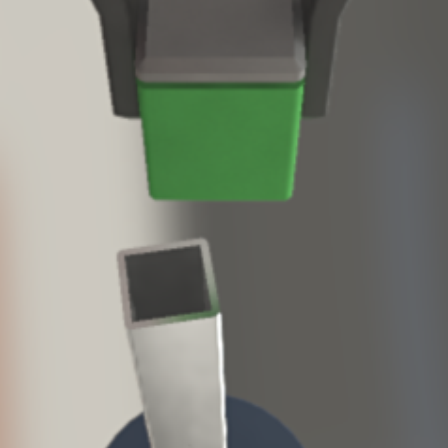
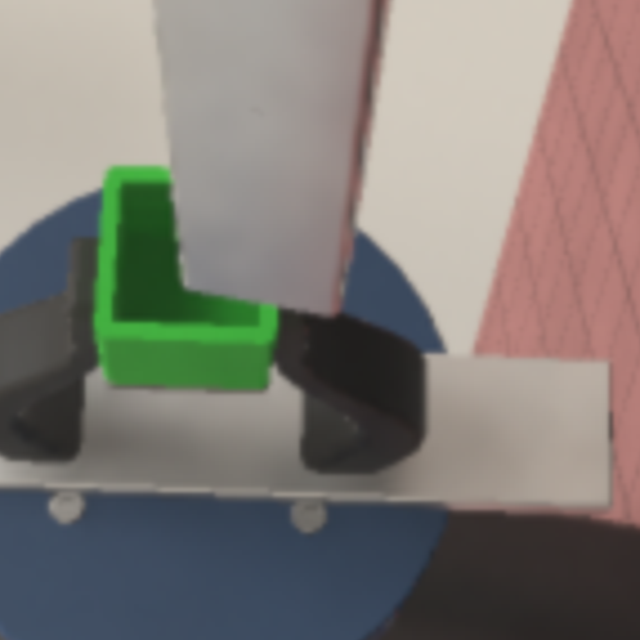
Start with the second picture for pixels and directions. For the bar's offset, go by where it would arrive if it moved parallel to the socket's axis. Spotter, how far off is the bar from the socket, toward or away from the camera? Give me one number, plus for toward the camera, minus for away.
+5.3 mm
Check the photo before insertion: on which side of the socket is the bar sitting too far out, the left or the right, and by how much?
The right, 8.4 mm
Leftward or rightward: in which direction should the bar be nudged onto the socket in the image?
Leftward
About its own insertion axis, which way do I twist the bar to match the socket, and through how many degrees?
Counterclockwise, through 9 degrees.
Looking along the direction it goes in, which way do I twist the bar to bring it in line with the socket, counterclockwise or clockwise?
Twist it 9° counterclockwise.
